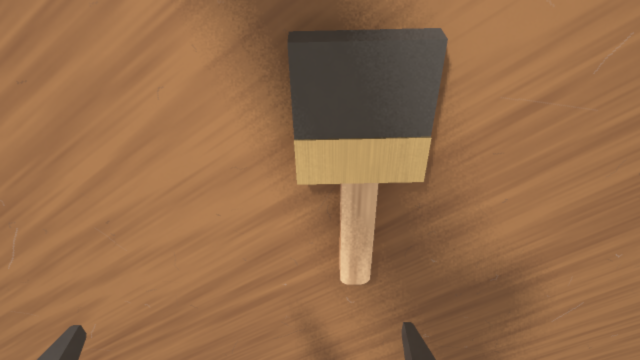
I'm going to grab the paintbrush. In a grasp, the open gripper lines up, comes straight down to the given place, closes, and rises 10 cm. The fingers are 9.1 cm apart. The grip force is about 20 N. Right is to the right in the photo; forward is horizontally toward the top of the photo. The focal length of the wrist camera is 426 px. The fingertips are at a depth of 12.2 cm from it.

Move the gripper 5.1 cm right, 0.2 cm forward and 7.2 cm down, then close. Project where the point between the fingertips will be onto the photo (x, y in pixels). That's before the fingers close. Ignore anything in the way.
[388, 167]

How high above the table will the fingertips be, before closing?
3.4 cm

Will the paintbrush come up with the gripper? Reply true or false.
false

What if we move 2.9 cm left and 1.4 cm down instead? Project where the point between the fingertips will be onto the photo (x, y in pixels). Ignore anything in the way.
[157, 287]

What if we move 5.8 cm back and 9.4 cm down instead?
[278, 229]

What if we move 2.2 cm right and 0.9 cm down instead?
[321, 300]

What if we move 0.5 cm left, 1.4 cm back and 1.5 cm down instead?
[238, 311]
